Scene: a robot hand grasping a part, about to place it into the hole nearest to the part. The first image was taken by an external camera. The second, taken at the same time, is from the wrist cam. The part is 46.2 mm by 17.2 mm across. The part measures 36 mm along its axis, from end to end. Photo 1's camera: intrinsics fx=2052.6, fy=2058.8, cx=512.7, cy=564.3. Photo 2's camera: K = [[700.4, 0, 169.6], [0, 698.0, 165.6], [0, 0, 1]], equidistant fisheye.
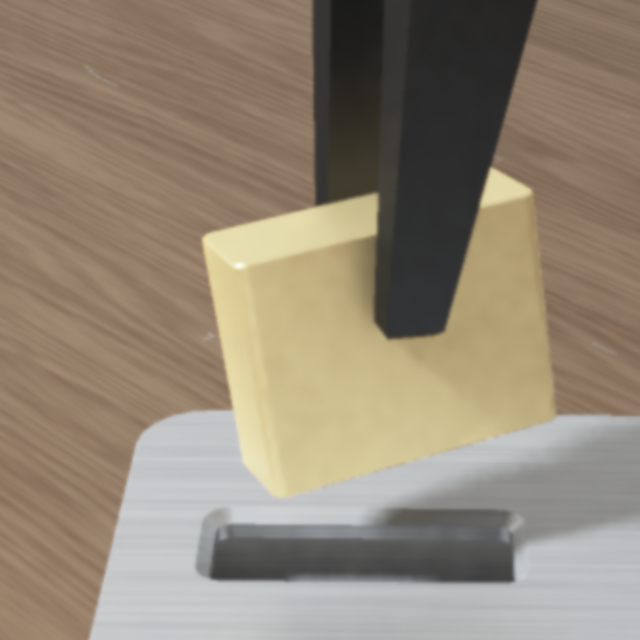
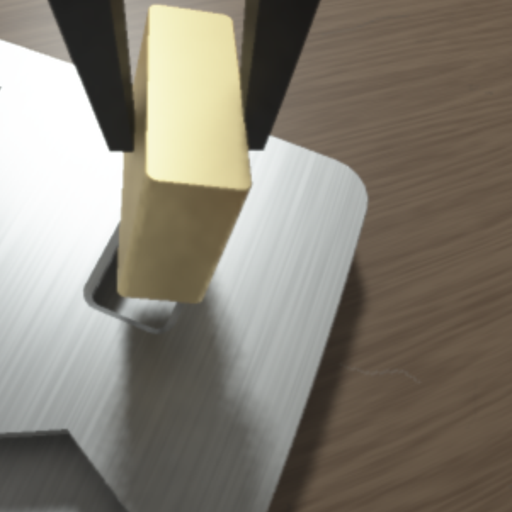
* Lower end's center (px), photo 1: (401, 439)
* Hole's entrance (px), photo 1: (363, 544)
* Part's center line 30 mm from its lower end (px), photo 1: (373, 252)
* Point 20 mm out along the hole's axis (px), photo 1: (363, 430)
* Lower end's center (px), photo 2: (160, 208)
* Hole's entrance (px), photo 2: (165, 230)
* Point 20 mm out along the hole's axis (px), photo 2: (171, 184)
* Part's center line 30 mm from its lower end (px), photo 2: (188, 108)
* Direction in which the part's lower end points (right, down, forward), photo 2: [-0.18, 0.65, 0.74]
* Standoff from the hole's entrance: 18.6 mm
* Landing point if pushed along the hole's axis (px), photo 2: (156, 249)
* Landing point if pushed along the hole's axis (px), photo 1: (400, 544)

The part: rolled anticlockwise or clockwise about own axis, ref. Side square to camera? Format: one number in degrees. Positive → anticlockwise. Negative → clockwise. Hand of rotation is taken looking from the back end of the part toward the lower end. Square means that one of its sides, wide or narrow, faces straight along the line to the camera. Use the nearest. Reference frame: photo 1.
18

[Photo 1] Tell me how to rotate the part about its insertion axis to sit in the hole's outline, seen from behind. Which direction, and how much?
Clockwise, 22 degrees

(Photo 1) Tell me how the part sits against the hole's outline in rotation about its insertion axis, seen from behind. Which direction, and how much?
Counterclockwise, 22 degrees

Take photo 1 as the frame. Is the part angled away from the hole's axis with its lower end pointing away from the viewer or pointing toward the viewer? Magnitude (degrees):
Toward, 4°

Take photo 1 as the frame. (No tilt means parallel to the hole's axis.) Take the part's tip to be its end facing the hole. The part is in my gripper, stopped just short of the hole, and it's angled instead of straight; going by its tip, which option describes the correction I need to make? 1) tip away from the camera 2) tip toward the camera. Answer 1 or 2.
1

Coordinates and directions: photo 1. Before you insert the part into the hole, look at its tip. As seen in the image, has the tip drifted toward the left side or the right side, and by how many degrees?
The right side, 8 degrees

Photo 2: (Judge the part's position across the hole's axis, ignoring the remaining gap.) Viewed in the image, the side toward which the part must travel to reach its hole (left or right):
Right

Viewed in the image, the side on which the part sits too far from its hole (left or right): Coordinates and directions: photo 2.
Left
